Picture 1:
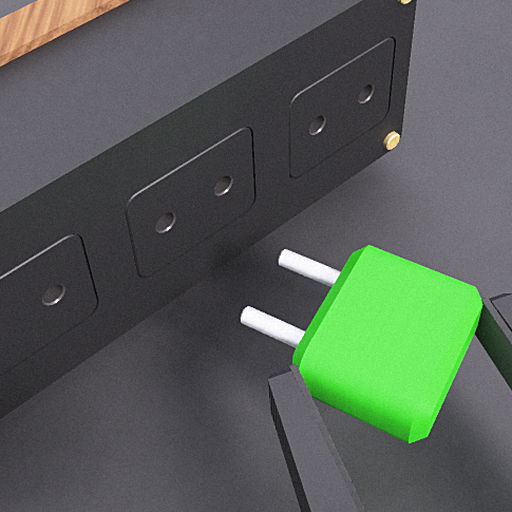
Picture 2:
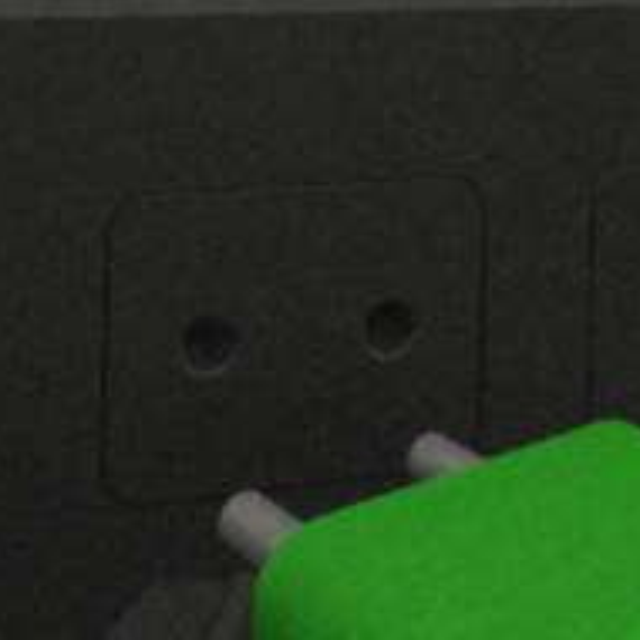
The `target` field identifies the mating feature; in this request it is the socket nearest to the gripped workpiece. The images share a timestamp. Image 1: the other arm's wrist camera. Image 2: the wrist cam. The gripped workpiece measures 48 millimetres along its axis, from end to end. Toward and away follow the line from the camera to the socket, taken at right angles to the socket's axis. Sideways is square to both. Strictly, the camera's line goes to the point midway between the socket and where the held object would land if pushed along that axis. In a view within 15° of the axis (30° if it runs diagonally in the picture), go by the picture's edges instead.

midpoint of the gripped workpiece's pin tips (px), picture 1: (262, 284)
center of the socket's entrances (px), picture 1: (195, 203)
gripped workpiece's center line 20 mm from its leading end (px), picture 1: (338, 317)
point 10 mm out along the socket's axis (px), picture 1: (219, 225)
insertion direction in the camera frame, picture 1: [-0.62, -0.53, 0.58]
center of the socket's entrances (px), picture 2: (301, 337)
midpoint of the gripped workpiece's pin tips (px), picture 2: (336, 484)
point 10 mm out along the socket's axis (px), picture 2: (319, 368)
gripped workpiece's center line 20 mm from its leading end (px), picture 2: (473, 570)
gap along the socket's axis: 28.7 mm
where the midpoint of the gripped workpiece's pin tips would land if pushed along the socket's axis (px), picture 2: (280, 374)
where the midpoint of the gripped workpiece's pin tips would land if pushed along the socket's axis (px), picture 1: (189, 217)
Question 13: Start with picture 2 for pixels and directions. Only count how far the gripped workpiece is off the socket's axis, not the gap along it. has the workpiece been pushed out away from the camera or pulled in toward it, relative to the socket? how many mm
pushed out away from the camera, 2.3 mm
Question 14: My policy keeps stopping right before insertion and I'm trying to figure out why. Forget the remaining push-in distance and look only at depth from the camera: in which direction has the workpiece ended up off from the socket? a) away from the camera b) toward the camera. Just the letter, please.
a
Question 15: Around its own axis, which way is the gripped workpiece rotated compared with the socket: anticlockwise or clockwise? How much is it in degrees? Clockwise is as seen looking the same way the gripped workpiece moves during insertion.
1° anticlockwise
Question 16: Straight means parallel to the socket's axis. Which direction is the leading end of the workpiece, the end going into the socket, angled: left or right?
left
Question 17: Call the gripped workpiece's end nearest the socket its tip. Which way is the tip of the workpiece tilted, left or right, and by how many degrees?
Left, 18 degrees
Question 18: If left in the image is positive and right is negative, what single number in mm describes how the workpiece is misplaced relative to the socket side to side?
+3.7 mm
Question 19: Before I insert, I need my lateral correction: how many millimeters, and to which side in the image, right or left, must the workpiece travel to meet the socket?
3.7 mm, right
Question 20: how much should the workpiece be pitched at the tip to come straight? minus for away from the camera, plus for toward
-10°
